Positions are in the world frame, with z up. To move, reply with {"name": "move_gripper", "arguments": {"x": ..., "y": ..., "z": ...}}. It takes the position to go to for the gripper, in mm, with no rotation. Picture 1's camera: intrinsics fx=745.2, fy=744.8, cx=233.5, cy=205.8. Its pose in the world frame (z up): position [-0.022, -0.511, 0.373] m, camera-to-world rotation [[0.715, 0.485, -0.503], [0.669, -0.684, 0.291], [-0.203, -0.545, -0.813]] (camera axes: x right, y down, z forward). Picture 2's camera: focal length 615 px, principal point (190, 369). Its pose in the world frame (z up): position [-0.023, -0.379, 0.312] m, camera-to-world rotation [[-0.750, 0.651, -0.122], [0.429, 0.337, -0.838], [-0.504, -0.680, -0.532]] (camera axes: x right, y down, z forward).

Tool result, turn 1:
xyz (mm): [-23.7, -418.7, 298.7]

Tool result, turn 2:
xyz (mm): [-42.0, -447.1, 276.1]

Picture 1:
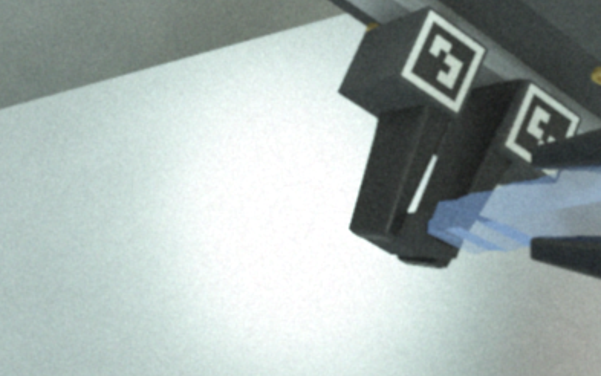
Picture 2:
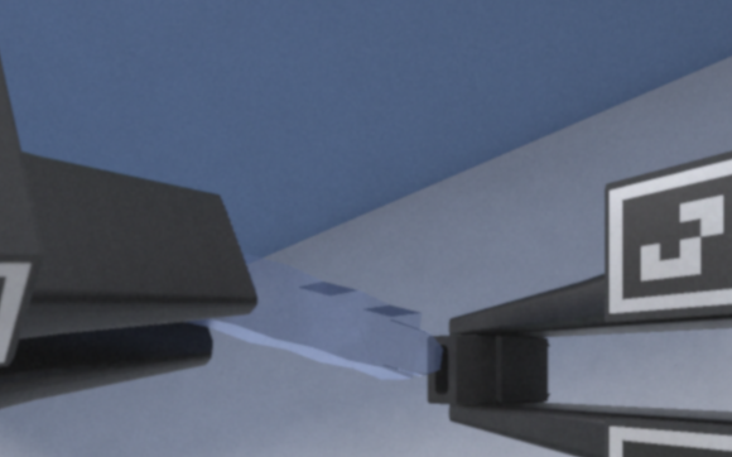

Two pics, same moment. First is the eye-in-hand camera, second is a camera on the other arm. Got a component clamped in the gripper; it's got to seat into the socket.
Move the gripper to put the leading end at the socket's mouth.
{"name": "move_gripper", "arguments": {"x": -41.3, "y": -446.5, "z": 274.6}}
